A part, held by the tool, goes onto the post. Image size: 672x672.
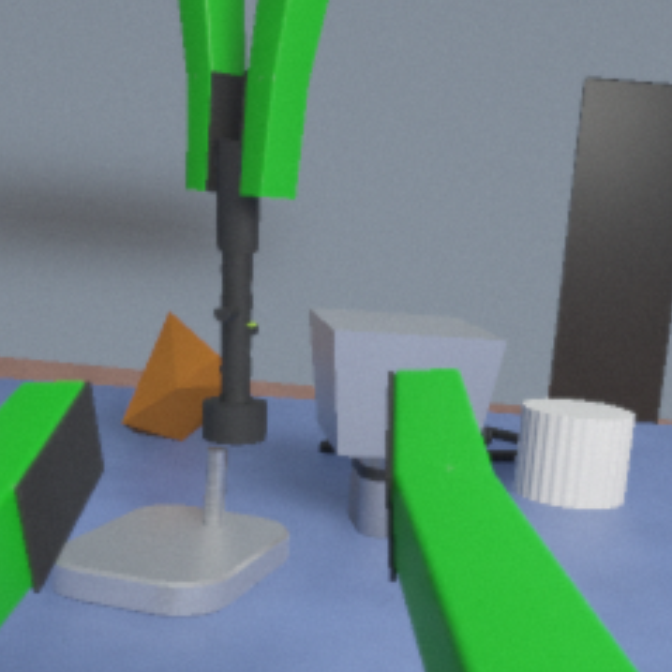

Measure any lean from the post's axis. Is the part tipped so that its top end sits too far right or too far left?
left
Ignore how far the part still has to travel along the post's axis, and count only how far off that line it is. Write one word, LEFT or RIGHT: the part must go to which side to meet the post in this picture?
LEFT
